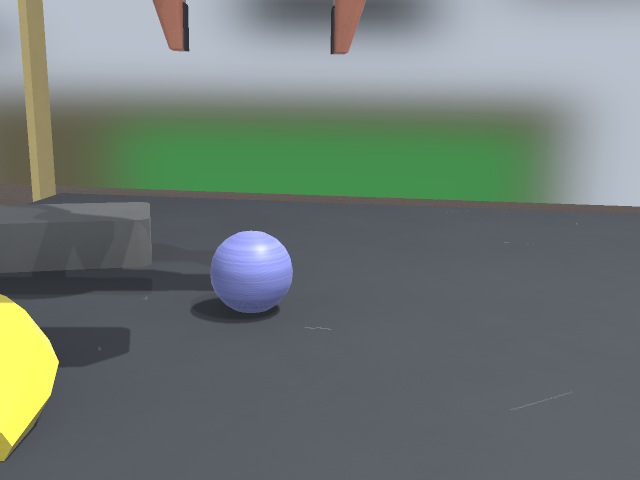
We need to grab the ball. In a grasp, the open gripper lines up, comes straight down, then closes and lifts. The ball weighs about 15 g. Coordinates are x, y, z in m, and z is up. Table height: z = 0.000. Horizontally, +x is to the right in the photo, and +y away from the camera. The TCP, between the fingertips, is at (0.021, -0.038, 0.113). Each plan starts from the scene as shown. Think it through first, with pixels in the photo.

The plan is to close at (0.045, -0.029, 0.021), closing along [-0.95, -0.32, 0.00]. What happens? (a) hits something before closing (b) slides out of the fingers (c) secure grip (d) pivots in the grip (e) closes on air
Open fingertips: (247, 255) and (372, 247)
Their height above the table: 0.021 m
Way in: a finger hits the ball at (246, 239).
Answer: a

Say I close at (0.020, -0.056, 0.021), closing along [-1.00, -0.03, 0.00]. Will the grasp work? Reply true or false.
Open fingertips: (182, 263) and (324, 264)
Their height above the table: 0.021 m
Way in: clear.
The fingers overlap it by 0.015 m from their tips.
Width at the pads: 0.035 m
Once gripped, the pads press on it about 10° from head-on.
Weight: about 15 g
Center of mass: (251, 271), 0.002 m horizontally from the middle of where it's gripped
The pads can hold that.
Answer: true
